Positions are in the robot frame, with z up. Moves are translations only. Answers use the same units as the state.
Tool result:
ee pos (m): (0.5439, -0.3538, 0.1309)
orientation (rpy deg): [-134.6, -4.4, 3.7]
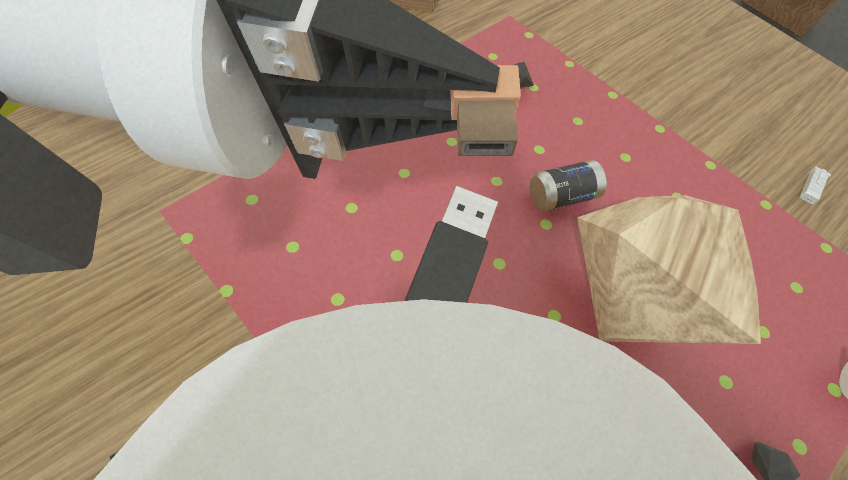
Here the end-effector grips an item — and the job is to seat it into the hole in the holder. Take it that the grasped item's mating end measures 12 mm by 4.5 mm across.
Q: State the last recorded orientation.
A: [-134.6, -4.4, 3.7]
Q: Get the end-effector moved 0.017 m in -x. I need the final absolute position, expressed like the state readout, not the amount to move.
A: (0.5269, -0.3538, 0.1309)
